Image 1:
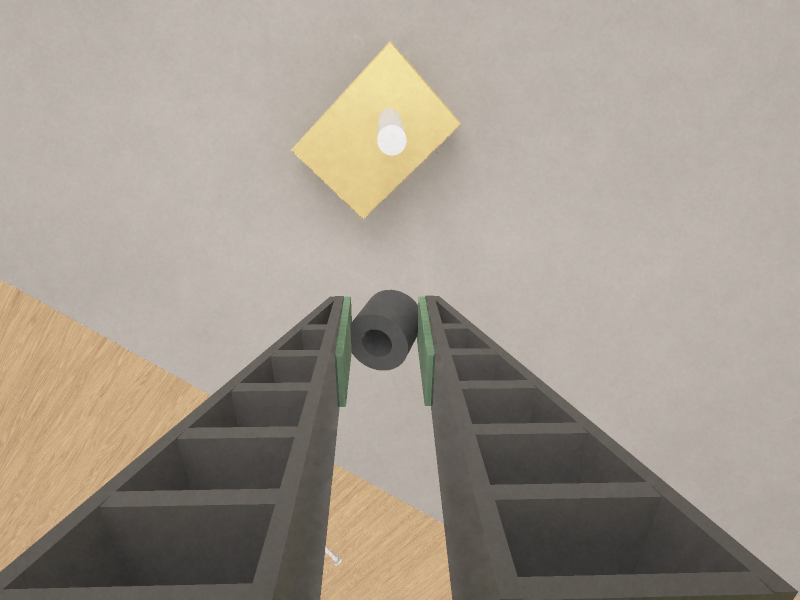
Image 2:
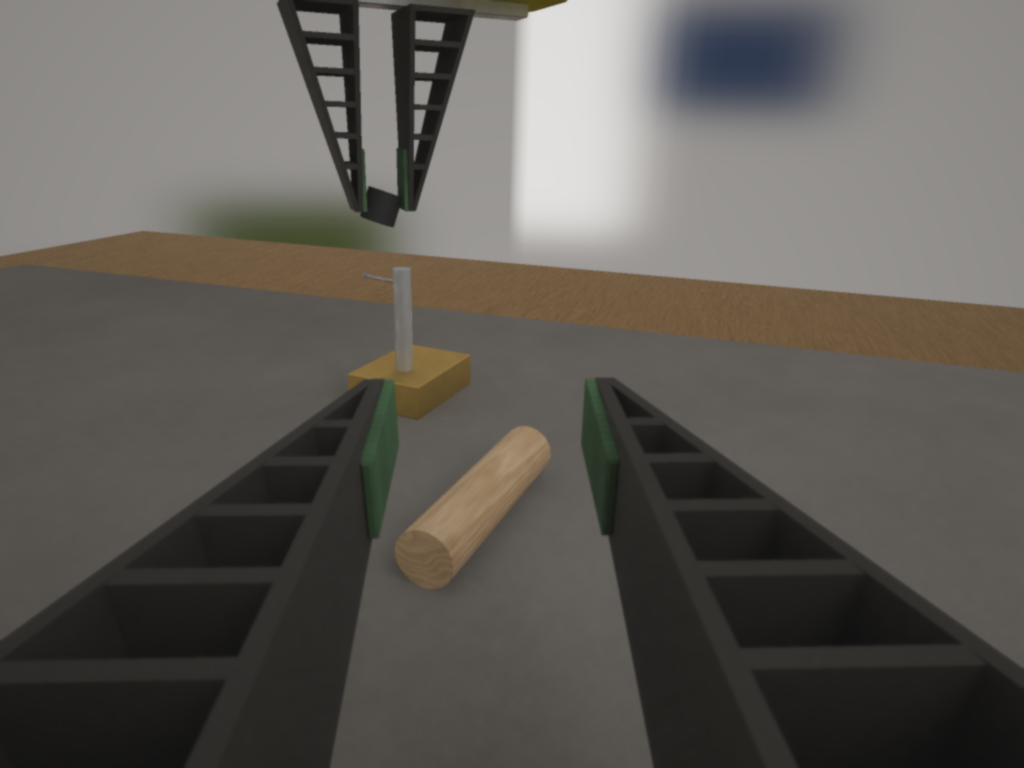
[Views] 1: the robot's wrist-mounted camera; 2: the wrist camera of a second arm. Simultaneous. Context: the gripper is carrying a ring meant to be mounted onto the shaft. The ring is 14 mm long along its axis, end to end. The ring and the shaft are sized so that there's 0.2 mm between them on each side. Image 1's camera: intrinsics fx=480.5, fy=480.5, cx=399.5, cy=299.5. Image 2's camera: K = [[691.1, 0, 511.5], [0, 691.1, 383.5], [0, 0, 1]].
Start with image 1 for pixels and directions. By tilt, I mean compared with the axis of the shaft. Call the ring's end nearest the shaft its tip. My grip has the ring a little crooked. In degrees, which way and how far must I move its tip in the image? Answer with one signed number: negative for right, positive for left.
19°

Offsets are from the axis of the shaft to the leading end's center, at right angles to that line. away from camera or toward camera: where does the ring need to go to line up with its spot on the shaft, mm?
toward camera, 44.0 mm

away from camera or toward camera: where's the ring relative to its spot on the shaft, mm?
away from camera, 44.0 mm

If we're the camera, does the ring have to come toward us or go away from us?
toward us
